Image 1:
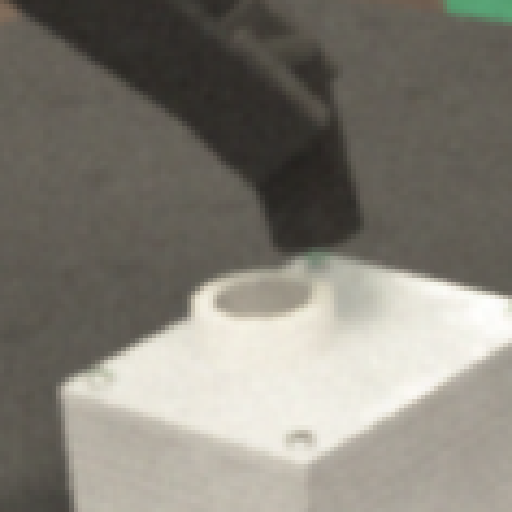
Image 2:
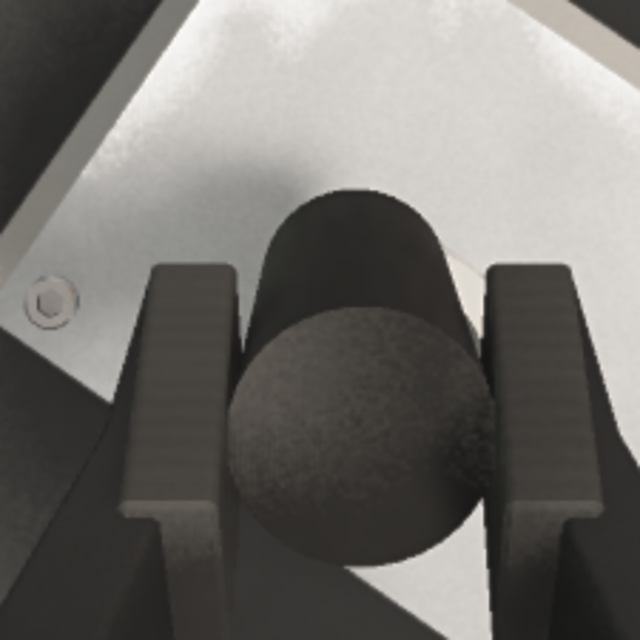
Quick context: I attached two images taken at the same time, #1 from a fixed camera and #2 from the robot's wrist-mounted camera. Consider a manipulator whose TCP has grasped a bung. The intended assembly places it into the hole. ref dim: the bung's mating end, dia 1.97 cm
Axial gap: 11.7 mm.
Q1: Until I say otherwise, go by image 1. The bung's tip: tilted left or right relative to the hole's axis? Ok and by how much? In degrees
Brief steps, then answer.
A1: Tip at [319, 233]
10 mm back along its center line: [305, 186]
If it were straight, that would be at [315, 185]
The difference has a component of 9.8 px left
At about 5.2 px/mm, that's 9.8 / 5.2 = 1.9 mm
Its back end leans asin(1.9 / 10) = 11° that way, so its tip points right
Answer: 11 deg right
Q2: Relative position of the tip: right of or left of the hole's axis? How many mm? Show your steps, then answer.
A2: Tip at [319, 233], hole at [262, 298]
Gap along the axis ≈ 11.7 mm
Pushed straight in, it lands at [323, 288]
Its miss has a component of 61.9 px right
Scale that way ≈ 5.13 px/mm
Offset = 61.9 / 5.13 = 12.1 mm
Answer: 12.1 mm right
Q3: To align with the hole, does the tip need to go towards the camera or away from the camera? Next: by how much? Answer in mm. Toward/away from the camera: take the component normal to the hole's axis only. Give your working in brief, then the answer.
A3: Tip at [319, 233], hole at [262, 298]
Gap along the axis ≈ 11.7 mm
Pushed straight in, it lands at [323, 288]
Its miss has a component of 5.0 px away from the camera
Scale that way ≈ 2.05 px/mm
Offset = 5.0 / 2.05 = 2.4 mm
Answer: 2.4 mm towards
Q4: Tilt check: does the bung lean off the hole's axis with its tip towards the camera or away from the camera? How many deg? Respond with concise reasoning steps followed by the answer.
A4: If it were straight, the bung would be seen about 67° from end-on
It's seen about 69° from end-on
Its back end leans 69 - 67 = 2° away from the camera, so its tip points towards the camera
Answer: 2 deg towards
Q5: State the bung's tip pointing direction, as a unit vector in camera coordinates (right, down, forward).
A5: [0.28, 0.89, 0.36]
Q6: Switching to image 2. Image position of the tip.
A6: [354, 279]
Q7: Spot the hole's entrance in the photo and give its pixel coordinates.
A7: [393, 375]
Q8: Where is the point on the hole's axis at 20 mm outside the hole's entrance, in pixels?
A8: [399, 417]
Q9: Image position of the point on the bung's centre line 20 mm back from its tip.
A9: [358, 354]
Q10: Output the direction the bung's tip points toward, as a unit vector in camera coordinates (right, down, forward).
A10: [-0.02, -0.12, 0.99]
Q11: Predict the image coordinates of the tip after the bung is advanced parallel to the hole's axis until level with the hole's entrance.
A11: [354, 264]
